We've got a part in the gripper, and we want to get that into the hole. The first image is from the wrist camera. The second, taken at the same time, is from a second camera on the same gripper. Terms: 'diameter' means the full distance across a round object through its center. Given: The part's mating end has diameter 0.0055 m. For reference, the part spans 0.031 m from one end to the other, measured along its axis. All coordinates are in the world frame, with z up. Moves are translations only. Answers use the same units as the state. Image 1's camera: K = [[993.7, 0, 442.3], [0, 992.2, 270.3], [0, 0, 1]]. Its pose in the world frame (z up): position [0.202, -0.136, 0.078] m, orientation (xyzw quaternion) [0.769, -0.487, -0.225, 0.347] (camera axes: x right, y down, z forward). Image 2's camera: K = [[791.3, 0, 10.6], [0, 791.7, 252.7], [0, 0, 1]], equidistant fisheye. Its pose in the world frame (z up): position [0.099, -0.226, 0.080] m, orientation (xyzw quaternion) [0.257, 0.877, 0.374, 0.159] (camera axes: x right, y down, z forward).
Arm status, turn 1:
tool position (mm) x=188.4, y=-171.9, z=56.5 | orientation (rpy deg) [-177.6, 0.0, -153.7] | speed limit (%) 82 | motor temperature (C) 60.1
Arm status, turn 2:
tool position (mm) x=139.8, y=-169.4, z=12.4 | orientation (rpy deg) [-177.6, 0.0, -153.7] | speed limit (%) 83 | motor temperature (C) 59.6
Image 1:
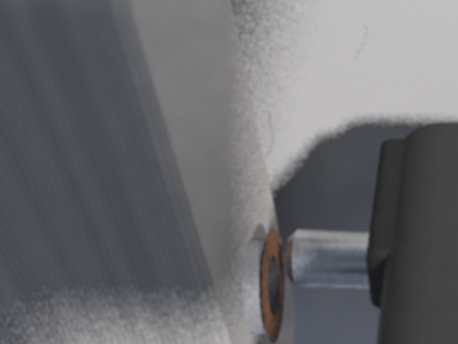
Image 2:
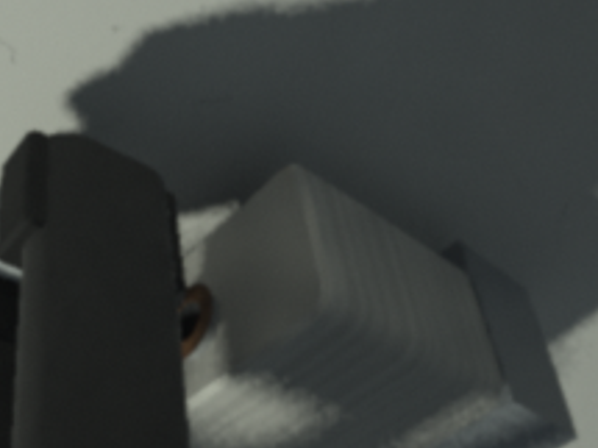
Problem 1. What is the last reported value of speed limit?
83%
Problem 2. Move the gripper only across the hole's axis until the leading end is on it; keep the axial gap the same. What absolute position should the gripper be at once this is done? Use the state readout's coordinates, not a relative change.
x=139.7, y=-169.5, z=15.8
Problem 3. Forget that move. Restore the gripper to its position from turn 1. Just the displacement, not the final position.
x=48.6, y=-2.5, z=44.1
